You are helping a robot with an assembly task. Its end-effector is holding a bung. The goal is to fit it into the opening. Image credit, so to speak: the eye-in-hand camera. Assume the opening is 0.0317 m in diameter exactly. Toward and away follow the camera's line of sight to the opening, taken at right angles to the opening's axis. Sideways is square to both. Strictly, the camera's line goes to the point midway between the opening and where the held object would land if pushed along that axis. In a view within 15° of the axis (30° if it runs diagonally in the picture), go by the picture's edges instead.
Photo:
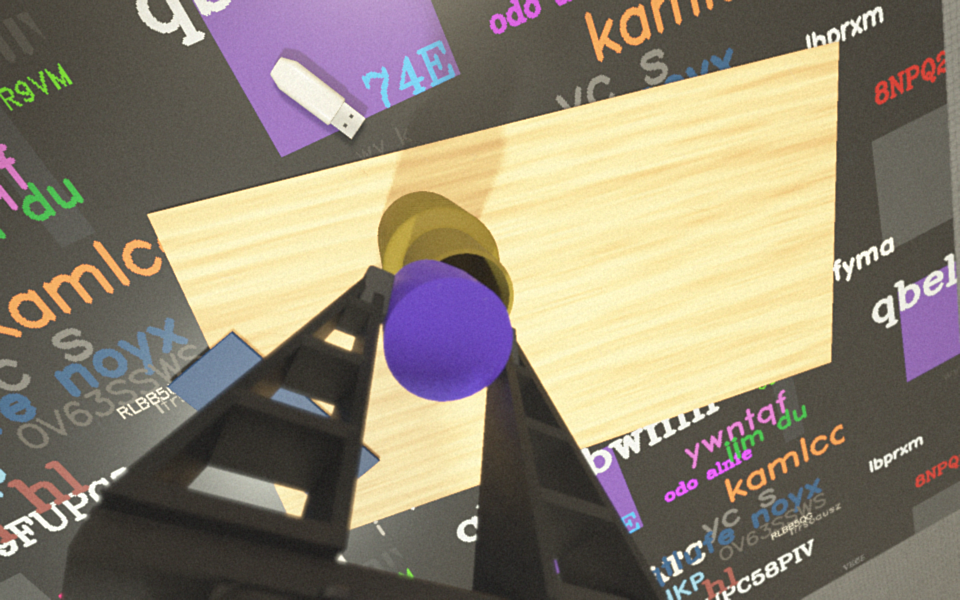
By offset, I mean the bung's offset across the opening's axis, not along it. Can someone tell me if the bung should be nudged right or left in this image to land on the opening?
It should be nudged right.
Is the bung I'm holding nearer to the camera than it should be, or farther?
It's nearer than it should be.
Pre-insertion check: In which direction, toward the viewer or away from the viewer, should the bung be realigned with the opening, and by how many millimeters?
Away from the viewer, 7 mm
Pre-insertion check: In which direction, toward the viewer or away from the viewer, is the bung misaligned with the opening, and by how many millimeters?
Toward the viewer, 7 mm
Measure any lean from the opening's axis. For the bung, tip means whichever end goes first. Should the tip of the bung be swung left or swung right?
It should be swung right.
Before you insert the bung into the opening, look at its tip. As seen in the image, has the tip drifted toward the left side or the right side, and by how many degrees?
The left side, 2 degrees
